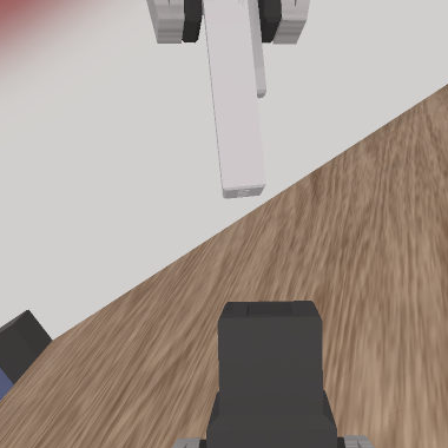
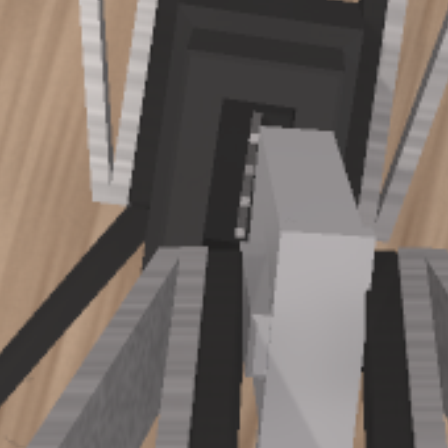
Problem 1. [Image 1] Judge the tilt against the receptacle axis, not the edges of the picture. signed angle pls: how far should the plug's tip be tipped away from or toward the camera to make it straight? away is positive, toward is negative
+4°
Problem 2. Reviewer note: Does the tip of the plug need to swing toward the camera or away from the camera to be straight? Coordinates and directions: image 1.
The tip needs to swing 4° away from the camera.
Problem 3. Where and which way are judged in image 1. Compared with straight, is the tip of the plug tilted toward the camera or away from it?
The tip is tilted 4° toward the camera.
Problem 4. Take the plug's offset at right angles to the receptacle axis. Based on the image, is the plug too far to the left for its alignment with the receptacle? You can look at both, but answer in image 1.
Yes
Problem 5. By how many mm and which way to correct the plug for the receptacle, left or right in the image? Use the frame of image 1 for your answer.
3 mm right
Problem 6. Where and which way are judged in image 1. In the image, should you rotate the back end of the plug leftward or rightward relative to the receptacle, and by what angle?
Rightward, 5°
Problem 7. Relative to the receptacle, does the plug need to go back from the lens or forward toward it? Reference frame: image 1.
Back from the lens, 2 mm.
